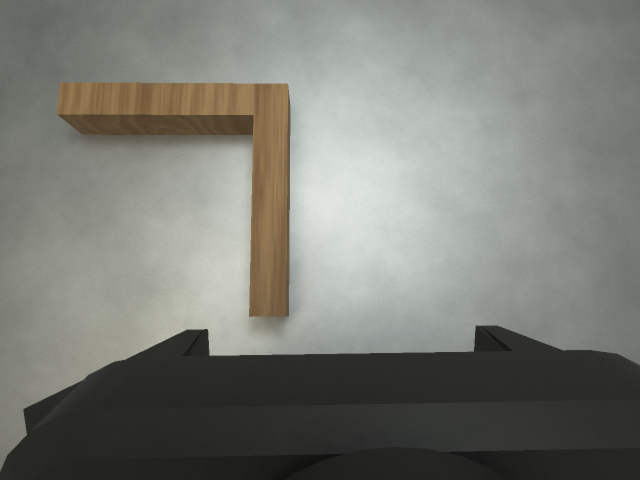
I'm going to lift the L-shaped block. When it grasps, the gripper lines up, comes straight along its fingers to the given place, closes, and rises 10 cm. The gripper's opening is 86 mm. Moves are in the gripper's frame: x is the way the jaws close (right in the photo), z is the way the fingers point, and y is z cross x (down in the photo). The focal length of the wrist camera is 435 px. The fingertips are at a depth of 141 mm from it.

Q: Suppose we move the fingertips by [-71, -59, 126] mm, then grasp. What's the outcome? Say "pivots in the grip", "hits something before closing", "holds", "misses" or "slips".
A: hits something before closing

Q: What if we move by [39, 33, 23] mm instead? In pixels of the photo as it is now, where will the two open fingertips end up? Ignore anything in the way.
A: [328, 398] and [545, 394]

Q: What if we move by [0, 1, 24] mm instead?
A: [224, 322] and [450, 319]

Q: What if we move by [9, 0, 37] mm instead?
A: [252, 308] and [462, 305]
